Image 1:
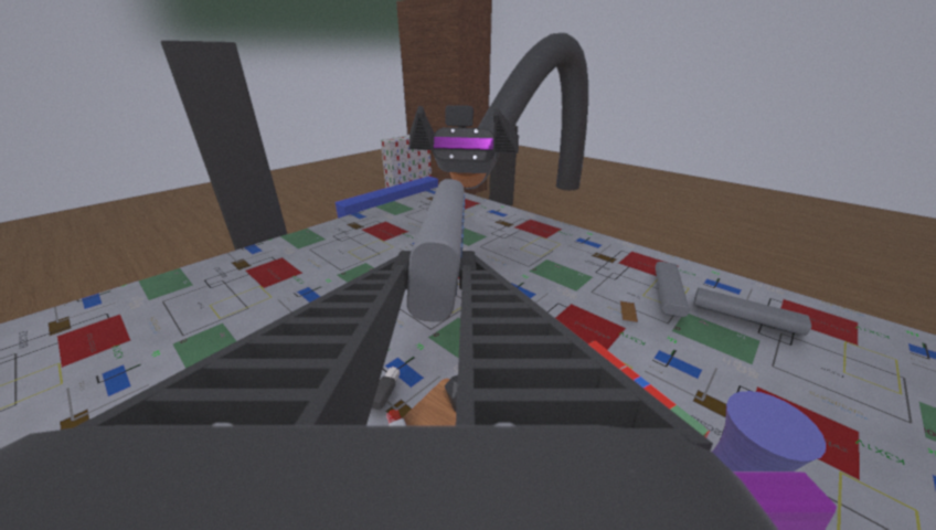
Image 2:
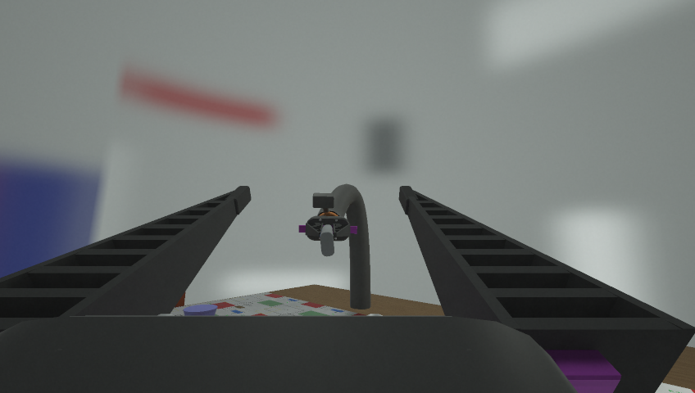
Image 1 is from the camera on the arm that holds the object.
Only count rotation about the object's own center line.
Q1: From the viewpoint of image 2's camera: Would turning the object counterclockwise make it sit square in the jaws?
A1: No
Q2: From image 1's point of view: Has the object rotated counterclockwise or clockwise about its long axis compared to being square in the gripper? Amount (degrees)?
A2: 7 degrees clockwise
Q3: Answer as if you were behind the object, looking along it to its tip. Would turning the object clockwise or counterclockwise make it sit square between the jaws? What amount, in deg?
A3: 7 degrees counterclockwise
